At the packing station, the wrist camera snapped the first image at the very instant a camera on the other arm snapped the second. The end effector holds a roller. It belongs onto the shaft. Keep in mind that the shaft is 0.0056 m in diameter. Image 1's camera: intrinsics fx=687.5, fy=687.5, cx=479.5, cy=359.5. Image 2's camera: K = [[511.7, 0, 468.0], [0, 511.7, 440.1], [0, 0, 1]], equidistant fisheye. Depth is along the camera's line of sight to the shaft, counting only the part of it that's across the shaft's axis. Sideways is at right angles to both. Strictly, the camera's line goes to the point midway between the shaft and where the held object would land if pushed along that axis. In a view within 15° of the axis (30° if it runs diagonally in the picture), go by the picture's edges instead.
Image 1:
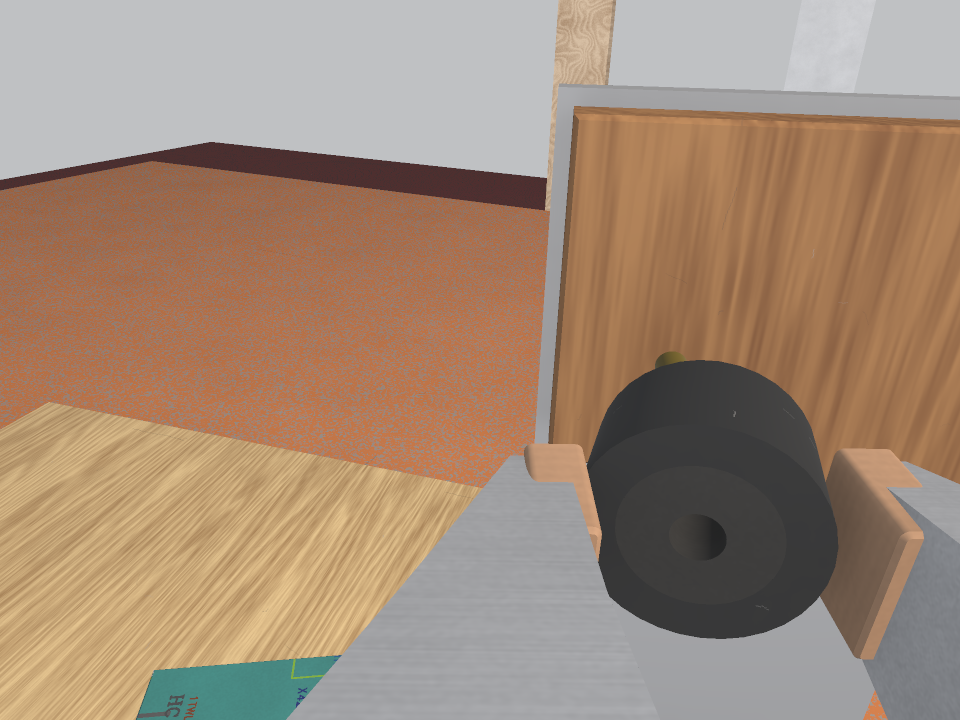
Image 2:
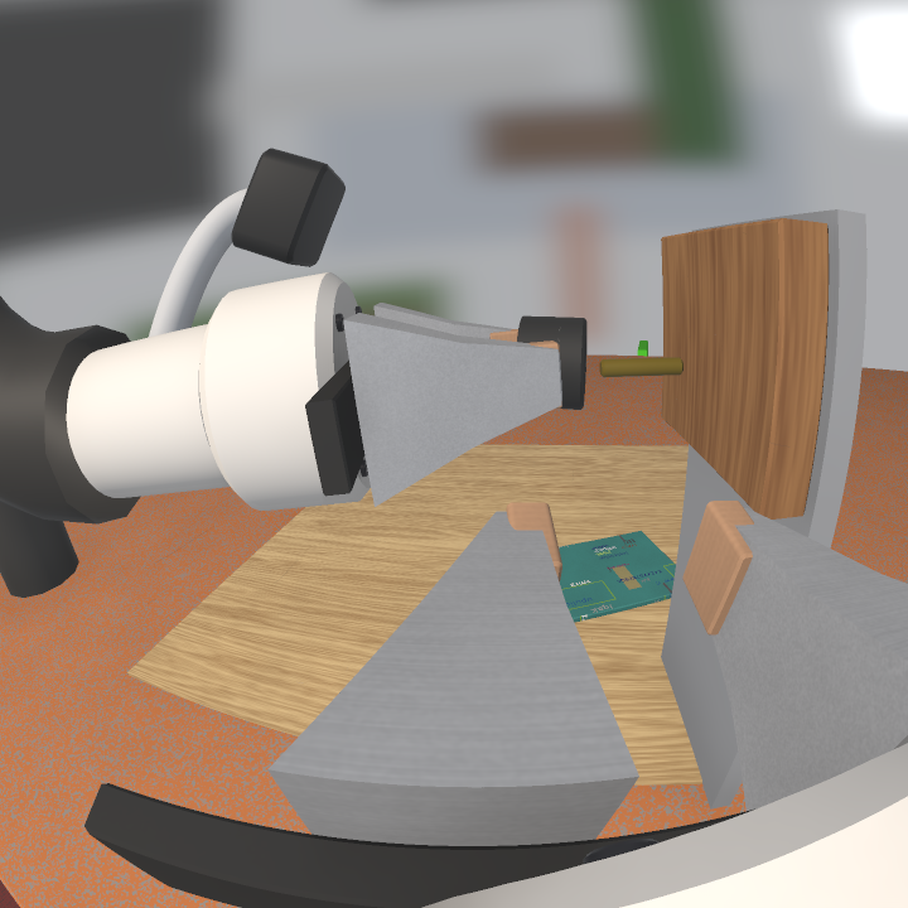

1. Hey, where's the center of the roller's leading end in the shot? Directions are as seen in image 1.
(702, 454)
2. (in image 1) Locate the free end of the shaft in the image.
(693, 444)
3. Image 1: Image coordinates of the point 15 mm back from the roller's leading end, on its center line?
(698, 516)
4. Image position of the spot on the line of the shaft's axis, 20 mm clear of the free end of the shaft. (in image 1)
(720, 537)
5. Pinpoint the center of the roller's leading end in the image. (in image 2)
(585, 364)
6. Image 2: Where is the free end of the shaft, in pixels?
(600, 368)
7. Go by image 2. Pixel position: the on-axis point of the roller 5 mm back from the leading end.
(568, 363)
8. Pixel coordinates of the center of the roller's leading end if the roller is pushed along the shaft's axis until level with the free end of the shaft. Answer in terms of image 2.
(600, 363)
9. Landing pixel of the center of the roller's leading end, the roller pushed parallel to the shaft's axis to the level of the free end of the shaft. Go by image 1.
(696, 435)
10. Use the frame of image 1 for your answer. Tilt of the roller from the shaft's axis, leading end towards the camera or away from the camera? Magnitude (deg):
away, 7.1°
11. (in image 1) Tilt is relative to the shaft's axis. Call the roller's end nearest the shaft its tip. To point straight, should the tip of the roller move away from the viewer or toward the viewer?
toward
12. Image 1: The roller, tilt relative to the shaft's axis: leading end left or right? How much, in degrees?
right, 9.3°
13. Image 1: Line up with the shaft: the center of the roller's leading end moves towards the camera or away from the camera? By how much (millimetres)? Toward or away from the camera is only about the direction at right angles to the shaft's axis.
away, 1 mm
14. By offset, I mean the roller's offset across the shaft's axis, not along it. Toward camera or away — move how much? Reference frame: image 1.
1 mm away from the camera.
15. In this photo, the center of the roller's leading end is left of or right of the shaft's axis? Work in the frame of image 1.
right
